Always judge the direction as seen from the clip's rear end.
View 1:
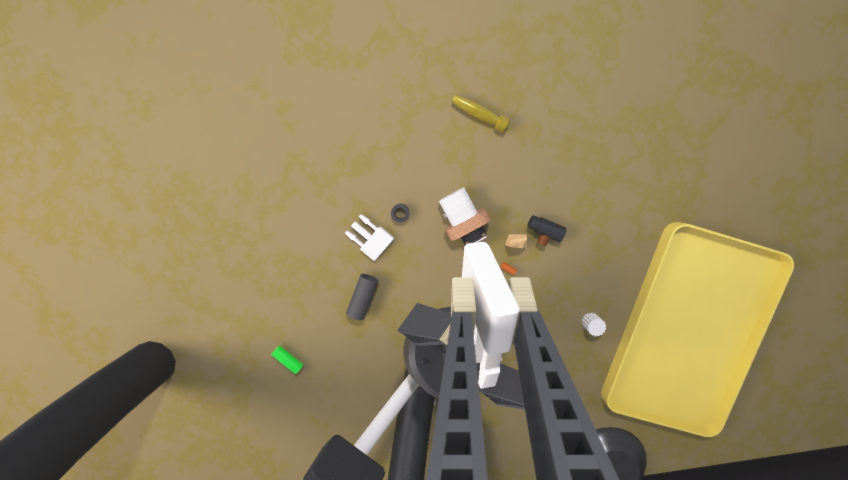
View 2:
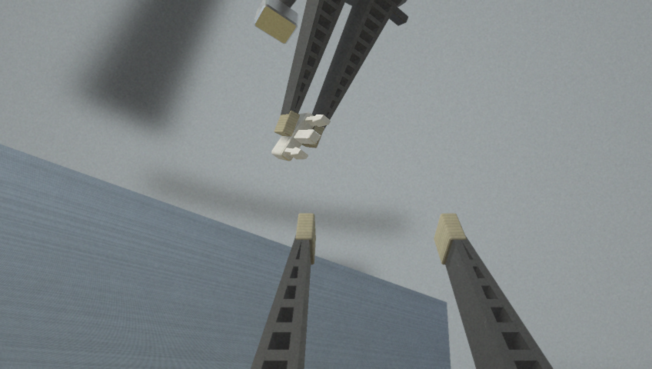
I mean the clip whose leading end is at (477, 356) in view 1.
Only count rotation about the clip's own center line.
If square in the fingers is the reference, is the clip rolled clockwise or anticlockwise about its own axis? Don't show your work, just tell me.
Anticlockwise
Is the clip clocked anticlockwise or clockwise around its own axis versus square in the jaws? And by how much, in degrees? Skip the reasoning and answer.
Anticlockwise, 12°
